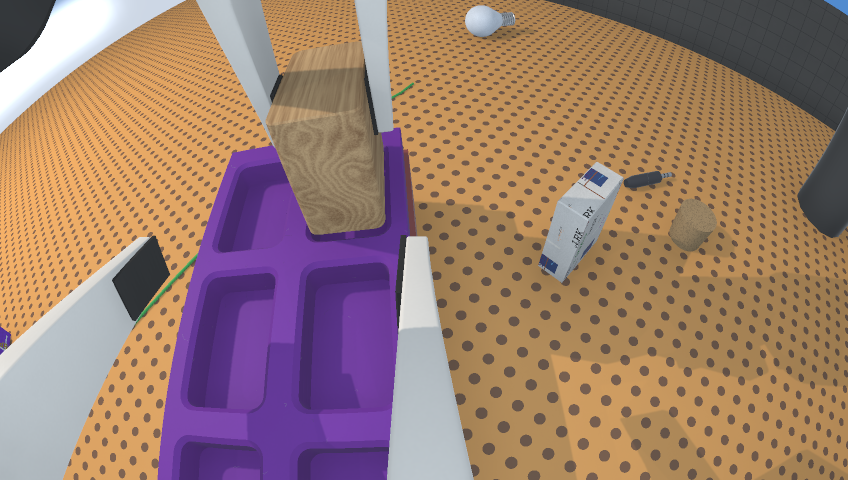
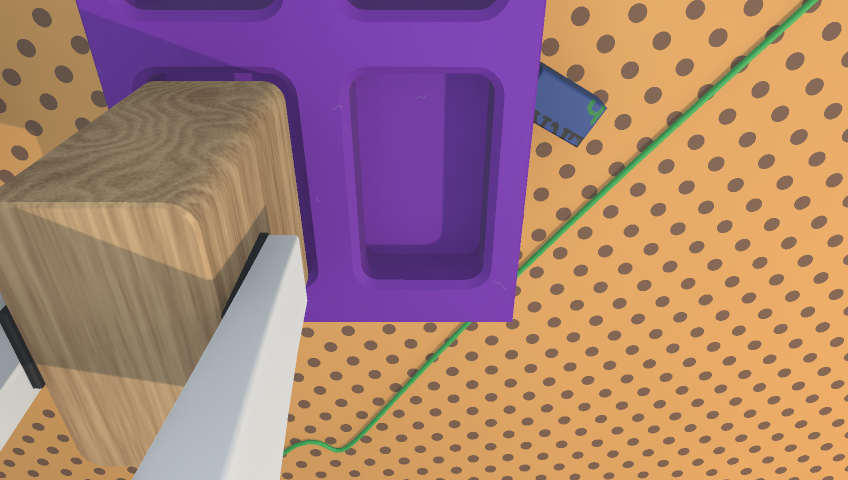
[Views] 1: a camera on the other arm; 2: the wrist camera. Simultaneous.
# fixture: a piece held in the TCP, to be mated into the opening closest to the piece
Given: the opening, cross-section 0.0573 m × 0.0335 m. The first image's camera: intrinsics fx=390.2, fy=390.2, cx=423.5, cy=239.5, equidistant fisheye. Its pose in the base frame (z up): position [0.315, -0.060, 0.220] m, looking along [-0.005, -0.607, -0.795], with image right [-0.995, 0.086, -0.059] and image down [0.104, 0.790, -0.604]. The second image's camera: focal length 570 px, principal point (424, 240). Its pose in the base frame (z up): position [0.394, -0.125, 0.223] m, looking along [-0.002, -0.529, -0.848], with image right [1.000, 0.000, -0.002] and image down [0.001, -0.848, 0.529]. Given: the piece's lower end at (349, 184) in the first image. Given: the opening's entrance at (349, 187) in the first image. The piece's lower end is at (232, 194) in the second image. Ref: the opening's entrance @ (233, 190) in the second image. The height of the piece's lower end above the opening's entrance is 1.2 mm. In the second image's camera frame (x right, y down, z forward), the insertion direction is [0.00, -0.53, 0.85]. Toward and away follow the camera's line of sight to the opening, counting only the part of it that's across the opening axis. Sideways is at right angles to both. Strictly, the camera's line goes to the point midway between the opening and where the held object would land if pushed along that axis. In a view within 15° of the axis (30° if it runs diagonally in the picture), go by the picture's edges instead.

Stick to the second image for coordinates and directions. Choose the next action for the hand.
It's lined up and straight, so guide it straight in.
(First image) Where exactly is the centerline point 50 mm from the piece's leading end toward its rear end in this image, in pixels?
(325, 92)
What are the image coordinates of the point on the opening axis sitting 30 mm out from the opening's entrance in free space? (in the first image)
(335, 136)
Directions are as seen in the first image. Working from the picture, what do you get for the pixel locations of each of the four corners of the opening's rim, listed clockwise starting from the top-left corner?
(320, 152), (384, 144), (387, 231), (308, 240)
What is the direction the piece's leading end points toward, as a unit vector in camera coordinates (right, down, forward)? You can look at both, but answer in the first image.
[0.06, 0.61, 0.79]
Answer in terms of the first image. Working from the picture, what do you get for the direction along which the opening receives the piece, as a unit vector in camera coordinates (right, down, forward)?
[0.06, 0.60, 0.79]
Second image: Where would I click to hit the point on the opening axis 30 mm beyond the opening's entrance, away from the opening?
(191, 257)
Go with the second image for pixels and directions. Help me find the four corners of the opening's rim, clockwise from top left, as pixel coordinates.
(135, 75), (286, 75), (312, 283), (191, 283)
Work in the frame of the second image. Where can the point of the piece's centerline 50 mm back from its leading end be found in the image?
(148, 327)
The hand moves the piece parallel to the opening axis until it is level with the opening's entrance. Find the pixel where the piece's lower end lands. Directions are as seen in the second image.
(233, 191)
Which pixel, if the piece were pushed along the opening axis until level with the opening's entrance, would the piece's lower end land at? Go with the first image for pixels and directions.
(349, 186)
